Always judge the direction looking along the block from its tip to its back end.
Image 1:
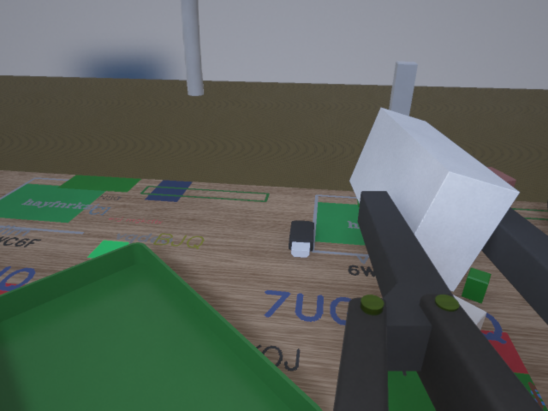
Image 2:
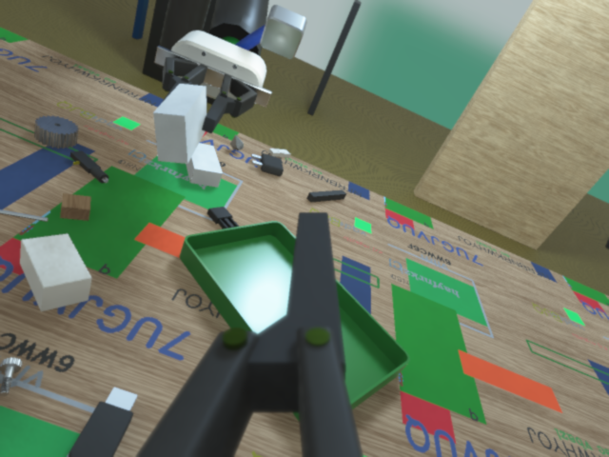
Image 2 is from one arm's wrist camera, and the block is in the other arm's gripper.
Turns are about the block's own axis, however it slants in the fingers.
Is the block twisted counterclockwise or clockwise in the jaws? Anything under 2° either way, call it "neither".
Counterclockwise

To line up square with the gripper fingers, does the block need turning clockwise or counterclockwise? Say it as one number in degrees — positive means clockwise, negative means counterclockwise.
+17

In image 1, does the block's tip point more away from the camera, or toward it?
Away
